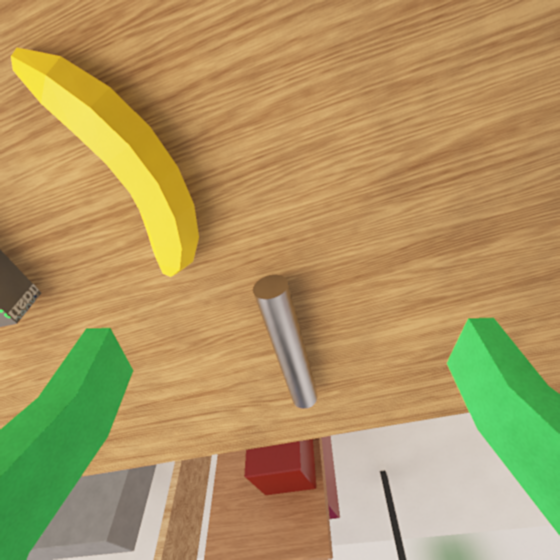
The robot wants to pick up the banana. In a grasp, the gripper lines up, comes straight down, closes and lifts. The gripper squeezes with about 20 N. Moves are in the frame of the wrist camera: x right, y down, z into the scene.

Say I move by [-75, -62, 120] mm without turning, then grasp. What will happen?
It's held firmly, and lifts cleanly.
